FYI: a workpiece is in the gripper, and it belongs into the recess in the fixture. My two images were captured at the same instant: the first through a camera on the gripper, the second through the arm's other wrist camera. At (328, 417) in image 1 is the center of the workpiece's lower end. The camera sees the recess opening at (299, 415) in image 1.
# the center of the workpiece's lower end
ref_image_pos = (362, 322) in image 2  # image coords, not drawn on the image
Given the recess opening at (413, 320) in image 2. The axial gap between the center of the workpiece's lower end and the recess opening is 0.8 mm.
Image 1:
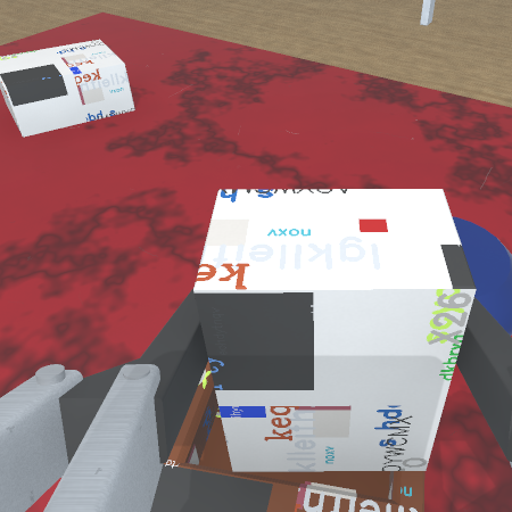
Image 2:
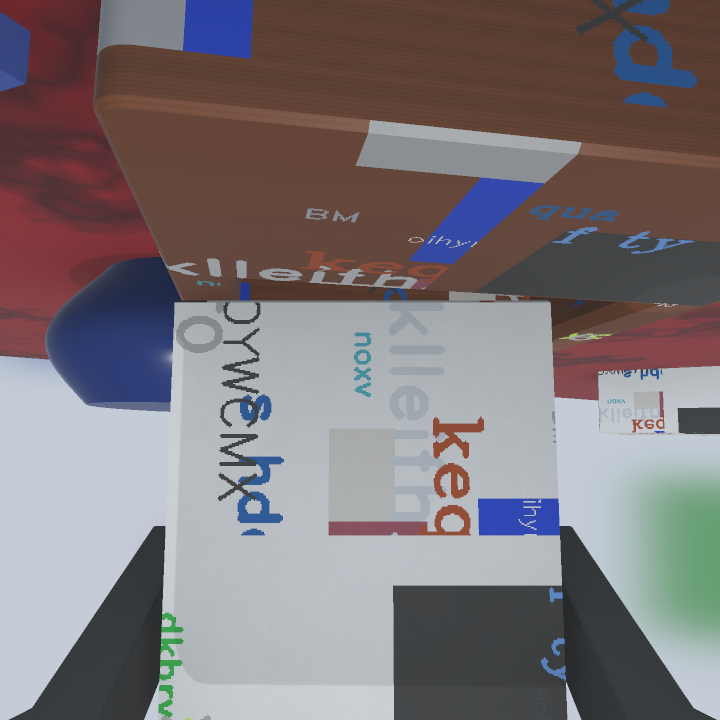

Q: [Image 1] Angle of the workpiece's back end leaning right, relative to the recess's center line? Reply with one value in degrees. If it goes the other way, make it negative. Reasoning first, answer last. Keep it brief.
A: Leading end at (328, 417)
50 mm back along its center line: (330, 308)
If it were straight, that would be at (335, 307)
The difference has a component of 4.1 px left
At about 4.0 px/mm, that's 4.1 / 4.0 = 1.0 mm
Its back end leans asin(1.0 / 50) = 1° that way, so its leading end points right
So: -1

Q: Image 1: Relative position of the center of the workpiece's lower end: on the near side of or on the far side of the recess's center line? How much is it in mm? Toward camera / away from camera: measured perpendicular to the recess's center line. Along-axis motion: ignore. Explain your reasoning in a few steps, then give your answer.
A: Image 1: leading end at (328, 417), recess at (299, 415)
Image 2: leading end at (362, 322), recess at (413, 320)
Let g be the gap along the axis, d the offset away from image 1's camera, and s the offset to the right in image 1
s ≈ 9.0 mm
In image 1 it looks -0.9 mm out along the axis: 0.52 g + 0.85 d - 0.04 s = -0.9
In image 2 it looks 0.4 mm out along the axis: 0.98 g + 0.19 d - 0.02 s = 0.4
Solving: g = 0.8 mm, d = -1.1 mm
So: Near side, 1.1 mm

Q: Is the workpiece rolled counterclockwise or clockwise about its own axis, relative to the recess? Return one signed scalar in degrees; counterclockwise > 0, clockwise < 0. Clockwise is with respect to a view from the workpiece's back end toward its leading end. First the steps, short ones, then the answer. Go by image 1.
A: Across its leading end, its midline runs from (239, 418) to (416, 417)
Matched to the recess, that would run from (242, 404) to (417, 431)
So it's rolled about 10° counterclockwise
So: 10
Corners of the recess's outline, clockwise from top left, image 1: (225, 350), (399, 377), (393, 496), (183, 459)
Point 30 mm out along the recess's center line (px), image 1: (299, 355)
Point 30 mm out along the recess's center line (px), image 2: (412, 495)
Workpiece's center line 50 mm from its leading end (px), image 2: (362, 625)
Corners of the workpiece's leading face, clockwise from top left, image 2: (174, 299), (550, 299), (501, 338), (223, 338)
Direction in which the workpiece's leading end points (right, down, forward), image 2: [0.00, -0.99, 0.14]
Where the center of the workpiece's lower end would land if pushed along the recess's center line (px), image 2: (362, 317)
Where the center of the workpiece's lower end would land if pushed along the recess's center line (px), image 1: (328, 419)
